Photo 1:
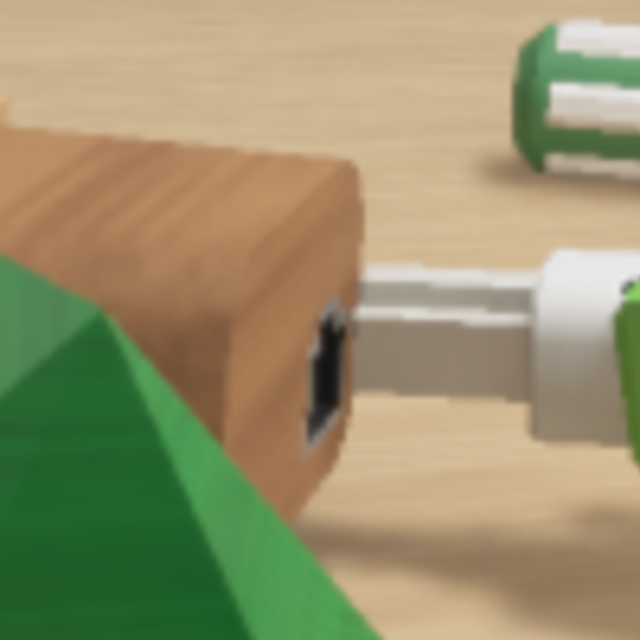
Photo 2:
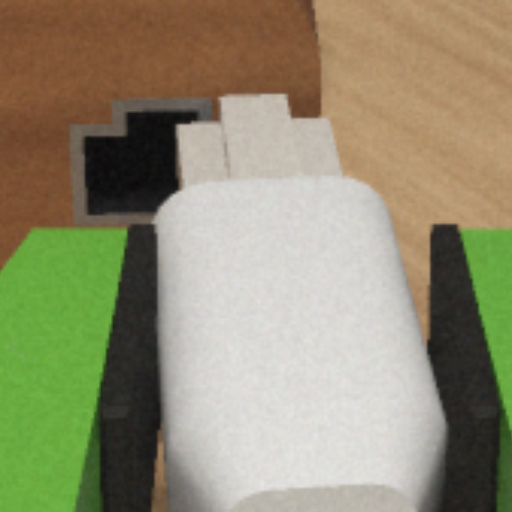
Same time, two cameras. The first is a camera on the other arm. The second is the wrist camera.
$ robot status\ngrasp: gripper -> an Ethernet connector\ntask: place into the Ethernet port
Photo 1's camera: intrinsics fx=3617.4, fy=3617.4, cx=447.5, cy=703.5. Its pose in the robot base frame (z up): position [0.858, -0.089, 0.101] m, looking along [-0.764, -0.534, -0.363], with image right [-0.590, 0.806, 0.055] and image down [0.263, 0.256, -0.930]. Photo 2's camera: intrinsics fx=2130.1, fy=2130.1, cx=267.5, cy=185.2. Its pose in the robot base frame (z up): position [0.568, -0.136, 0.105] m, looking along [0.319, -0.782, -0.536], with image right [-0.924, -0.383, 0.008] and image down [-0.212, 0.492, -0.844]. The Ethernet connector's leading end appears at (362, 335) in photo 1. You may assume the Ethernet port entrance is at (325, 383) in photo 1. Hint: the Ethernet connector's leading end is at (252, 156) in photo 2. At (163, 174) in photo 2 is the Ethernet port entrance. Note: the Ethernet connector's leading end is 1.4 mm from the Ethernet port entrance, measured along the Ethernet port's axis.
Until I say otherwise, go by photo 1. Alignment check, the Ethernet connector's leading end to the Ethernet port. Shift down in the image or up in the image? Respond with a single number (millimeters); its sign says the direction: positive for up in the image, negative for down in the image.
-4.3
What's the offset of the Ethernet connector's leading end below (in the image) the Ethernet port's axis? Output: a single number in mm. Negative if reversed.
-4.3
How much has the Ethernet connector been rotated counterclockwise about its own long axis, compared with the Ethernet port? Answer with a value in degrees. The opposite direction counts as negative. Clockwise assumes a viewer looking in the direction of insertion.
0.5
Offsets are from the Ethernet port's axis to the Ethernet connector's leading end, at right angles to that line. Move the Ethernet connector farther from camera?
No
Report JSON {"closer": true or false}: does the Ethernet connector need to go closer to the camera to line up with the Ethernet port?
{"closer": true}
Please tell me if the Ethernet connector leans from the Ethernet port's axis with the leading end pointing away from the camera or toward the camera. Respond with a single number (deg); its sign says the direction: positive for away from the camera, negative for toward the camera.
-2.1
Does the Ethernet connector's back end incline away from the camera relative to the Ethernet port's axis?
yes
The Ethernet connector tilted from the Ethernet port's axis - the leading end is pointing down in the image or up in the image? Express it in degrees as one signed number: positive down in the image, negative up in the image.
3.1
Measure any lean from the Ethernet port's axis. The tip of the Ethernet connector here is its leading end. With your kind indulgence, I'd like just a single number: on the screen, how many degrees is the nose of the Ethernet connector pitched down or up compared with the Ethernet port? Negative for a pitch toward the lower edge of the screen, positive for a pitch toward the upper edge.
-3.1°
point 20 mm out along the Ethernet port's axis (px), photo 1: (564, 409)
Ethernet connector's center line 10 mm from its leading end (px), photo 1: (480, 342)
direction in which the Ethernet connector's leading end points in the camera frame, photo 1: [-0.99, -0.07, 0.13]
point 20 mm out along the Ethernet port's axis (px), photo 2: (162, 326)
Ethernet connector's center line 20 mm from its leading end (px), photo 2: (276, 298)
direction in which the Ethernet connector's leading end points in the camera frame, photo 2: [-0.09, -0.50, 0.86]
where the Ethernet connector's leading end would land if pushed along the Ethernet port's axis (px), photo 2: (252, 147)
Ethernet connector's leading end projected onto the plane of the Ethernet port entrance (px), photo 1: (345, 333)
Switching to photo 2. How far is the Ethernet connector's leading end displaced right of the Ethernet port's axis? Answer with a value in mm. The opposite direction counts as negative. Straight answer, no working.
6.9
